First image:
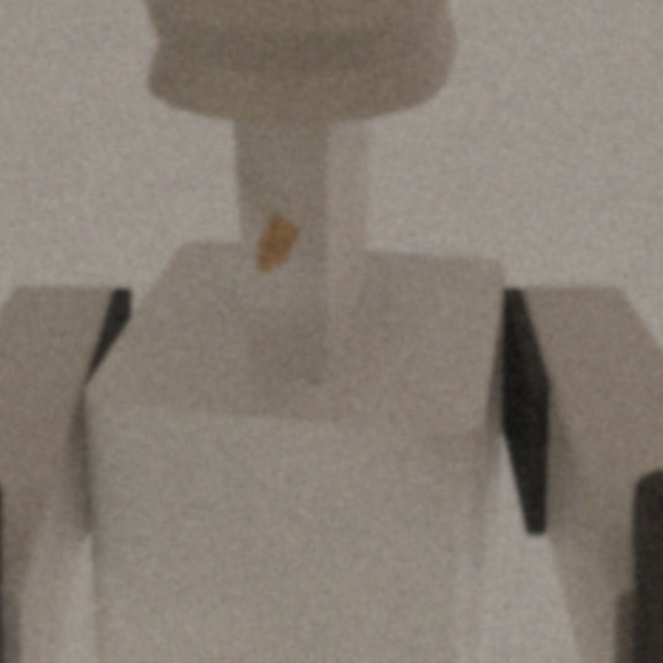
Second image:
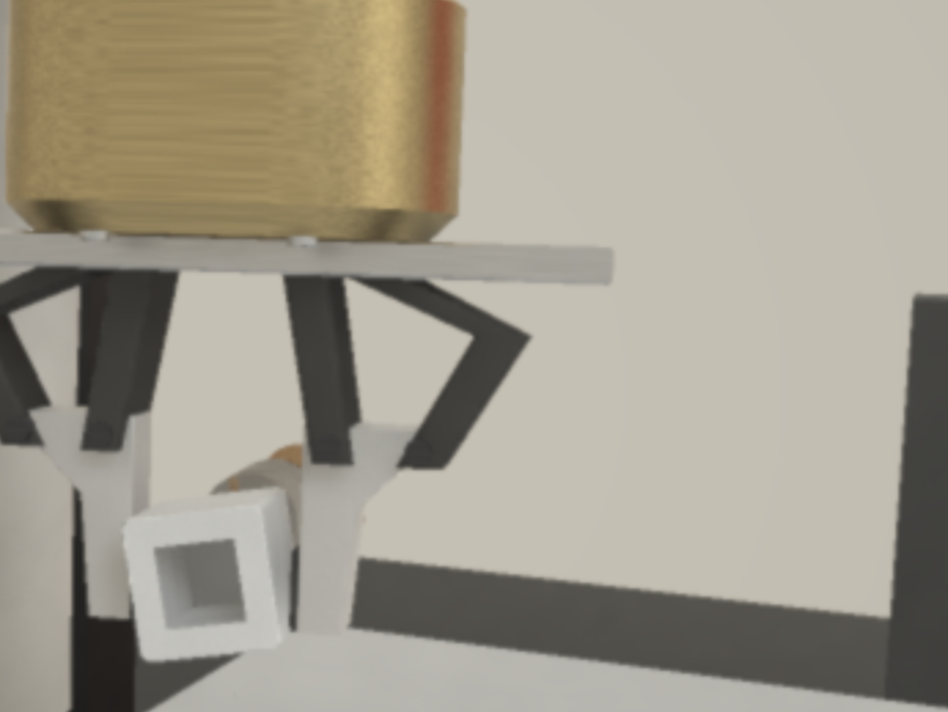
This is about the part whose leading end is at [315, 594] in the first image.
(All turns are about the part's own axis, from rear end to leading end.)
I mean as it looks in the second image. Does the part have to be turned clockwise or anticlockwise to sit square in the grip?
clockwise
